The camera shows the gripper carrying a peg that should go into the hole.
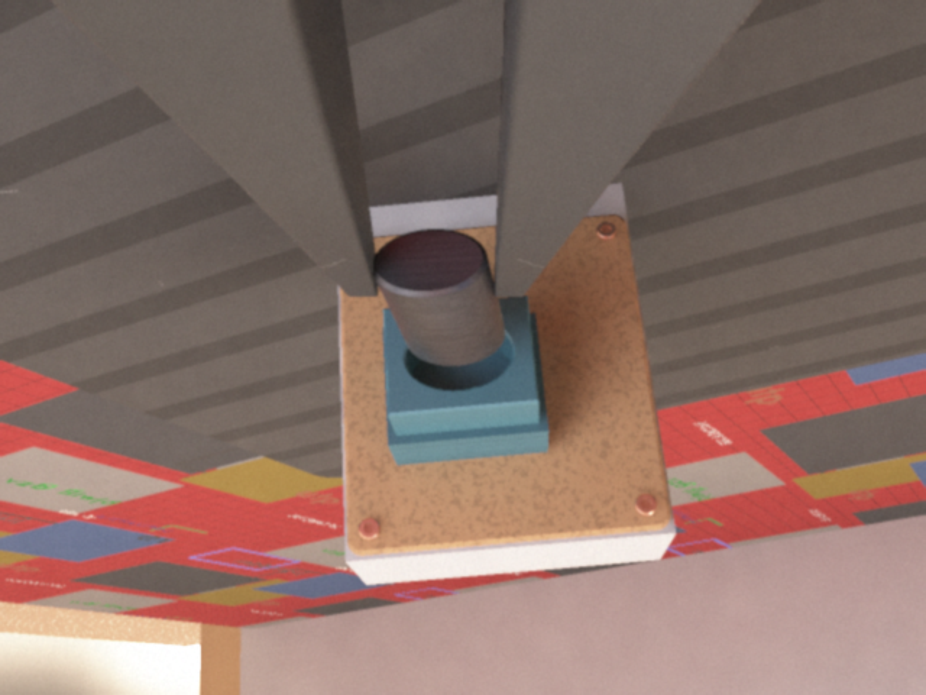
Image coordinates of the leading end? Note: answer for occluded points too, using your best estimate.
(455, 336)
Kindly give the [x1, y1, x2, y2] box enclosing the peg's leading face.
[410, 310, 501, 363]
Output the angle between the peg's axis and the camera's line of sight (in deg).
24°
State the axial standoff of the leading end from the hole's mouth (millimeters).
12.3 mm
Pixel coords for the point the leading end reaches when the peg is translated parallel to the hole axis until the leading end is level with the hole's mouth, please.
(459, 359)
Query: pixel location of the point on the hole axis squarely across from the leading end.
(454, 330)
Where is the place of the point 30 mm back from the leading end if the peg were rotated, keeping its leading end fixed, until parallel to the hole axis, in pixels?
(443, 269)
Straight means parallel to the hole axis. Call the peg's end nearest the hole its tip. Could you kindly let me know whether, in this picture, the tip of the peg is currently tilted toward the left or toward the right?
The tip is tilted toward the right.
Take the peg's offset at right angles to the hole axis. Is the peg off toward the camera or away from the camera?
toward the camera
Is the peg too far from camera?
No
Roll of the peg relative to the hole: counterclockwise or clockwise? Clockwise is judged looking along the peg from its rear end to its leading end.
clockwise
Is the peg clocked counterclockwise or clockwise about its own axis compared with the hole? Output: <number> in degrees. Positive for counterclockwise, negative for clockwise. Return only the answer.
-4
